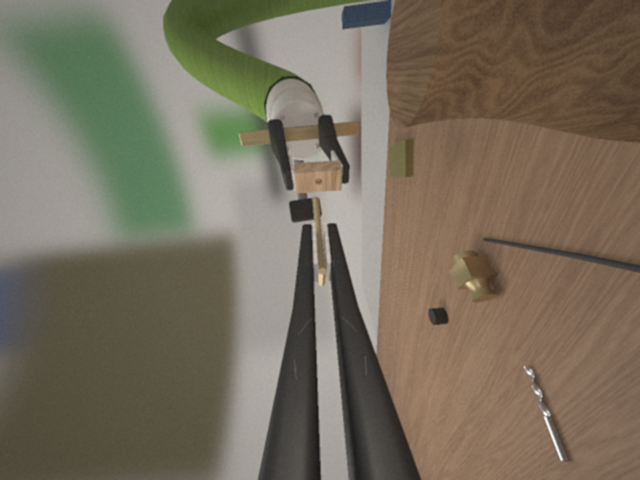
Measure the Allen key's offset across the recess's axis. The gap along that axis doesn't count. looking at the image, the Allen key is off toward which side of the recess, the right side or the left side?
the left side
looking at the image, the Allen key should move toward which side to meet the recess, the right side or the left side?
the right side
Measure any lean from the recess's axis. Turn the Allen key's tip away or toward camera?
away
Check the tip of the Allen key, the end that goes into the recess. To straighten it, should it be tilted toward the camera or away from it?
Away from it
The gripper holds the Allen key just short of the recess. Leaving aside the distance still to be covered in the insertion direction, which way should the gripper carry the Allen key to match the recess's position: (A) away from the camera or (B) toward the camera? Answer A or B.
B
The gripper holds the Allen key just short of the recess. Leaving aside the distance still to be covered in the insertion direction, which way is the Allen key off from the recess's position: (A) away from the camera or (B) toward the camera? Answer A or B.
A
